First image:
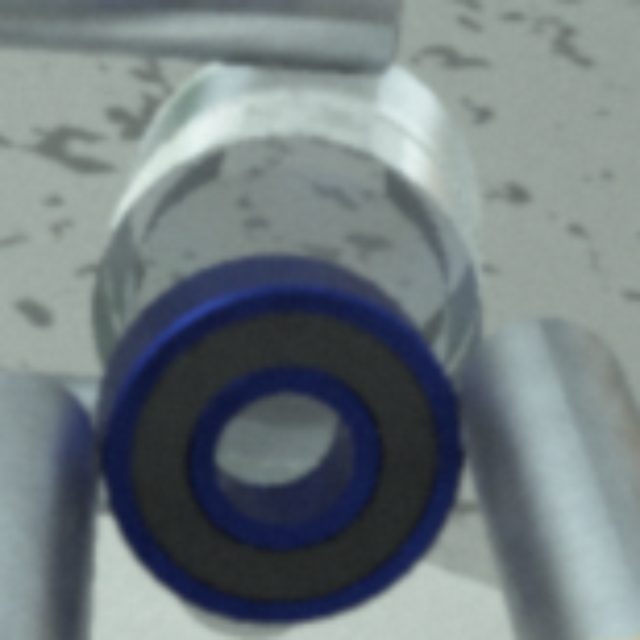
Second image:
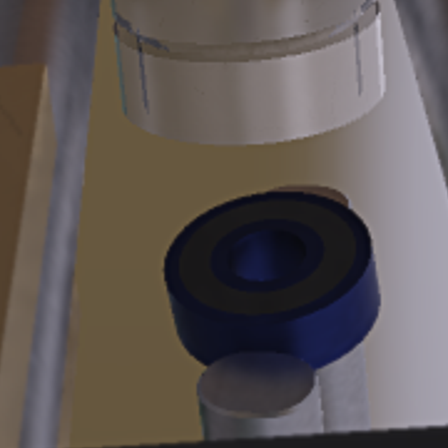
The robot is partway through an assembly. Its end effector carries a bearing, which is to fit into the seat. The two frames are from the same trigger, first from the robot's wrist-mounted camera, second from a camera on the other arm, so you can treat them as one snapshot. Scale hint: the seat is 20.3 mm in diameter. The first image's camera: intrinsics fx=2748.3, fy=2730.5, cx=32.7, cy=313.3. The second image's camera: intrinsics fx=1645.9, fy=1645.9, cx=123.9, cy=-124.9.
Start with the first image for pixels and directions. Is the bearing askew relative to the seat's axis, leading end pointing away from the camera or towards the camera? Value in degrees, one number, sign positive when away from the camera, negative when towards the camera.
5

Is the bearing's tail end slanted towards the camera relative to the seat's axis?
Yes

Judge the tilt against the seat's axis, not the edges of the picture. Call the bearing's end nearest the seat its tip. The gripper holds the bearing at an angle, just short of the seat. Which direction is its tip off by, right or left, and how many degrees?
Left, 10 degrees

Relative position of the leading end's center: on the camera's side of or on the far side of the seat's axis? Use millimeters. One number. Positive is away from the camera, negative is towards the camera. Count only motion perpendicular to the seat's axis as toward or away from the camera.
0
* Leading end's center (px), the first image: [269, 421]
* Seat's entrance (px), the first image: [285, 320]
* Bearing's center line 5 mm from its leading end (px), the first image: [281, 450]
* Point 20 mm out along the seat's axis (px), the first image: [265, 445]
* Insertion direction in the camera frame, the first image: [0.14, -0.35, 0.93]
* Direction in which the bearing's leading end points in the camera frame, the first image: [-0.05, -0.29, 0.96]
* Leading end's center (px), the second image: [266, 254]
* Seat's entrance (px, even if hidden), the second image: [252, 91]
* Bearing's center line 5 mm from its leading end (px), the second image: [274, 296]
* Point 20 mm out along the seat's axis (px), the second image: [269, 286]
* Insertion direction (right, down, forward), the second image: [-0.10, -0.97, -0.24]
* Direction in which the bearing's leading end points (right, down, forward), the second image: [-0.19, -0.90, -0.40]
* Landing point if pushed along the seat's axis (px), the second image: [252, 91]
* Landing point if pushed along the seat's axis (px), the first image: [285, 319]

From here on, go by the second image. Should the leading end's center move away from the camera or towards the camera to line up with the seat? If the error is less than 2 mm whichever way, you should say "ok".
ok
